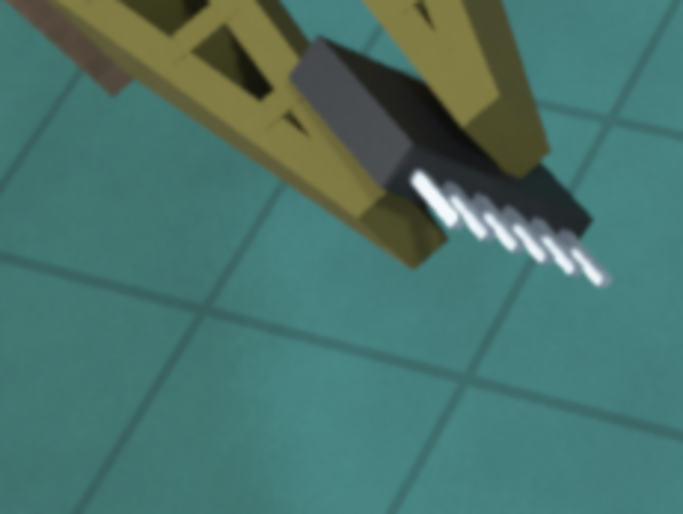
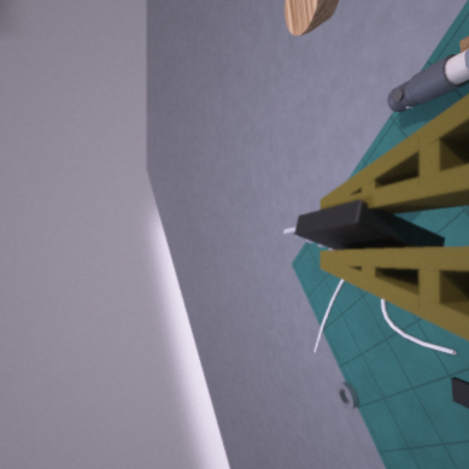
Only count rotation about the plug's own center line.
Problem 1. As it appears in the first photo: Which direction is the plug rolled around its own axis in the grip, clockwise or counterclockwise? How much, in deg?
17 deg counterclockwise

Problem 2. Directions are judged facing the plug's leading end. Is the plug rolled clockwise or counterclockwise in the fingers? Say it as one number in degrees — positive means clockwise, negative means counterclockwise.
-17

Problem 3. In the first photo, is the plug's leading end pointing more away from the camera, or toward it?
Toward
